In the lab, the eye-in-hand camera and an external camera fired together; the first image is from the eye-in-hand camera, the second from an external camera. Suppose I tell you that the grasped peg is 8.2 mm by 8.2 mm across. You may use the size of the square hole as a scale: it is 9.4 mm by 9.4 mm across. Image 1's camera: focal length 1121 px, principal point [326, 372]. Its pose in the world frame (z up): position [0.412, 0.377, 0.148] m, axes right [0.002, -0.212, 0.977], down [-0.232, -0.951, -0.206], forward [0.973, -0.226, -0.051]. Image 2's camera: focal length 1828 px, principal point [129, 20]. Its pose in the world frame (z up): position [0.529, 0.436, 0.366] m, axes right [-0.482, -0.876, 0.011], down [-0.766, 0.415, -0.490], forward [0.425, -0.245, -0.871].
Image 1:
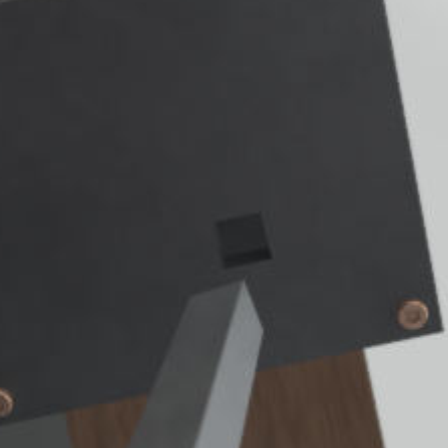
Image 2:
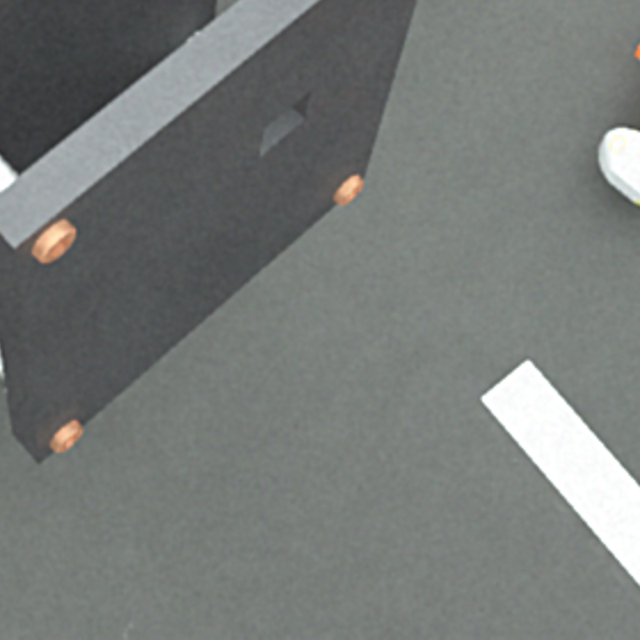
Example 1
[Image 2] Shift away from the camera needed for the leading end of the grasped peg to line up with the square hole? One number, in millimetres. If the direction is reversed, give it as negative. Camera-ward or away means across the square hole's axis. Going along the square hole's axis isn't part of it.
+2.5

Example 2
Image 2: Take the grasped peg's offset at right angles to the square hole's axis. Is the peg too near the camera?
Yes

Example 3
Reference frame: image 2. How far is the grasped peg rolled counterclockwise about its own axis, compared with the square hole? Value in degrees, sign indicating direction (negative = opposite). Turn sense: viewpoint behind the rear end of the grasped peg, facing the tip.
+7

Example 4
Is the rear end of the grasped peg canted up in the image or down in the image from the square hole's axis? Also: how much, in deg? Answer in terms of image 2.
5° down

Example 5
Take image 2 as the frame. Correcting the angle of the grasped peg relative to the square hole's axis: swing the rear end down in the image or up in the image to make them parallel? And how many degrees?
5° up
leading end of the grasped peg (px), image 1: [226, 313]
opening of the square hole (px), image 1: [241, 241]
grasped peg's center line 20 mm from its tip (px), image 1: [211, 366]
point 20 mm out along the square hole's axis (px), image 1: [239, 281]
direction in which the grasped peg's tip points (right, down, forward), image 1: [0.02, -0.39, 0.92]
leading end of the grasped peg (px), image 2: [500, 386]
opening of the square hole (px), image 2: [285, 124]
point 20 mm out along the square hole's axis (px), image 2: [384, 218]
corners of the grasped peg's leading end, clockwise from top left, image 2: [481, 398], [528, 360], [519, 373], [474, 410]
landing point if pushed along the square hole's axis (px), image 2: [255, 148]
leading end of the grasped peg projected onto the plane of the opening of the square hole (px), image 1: [235, 210]
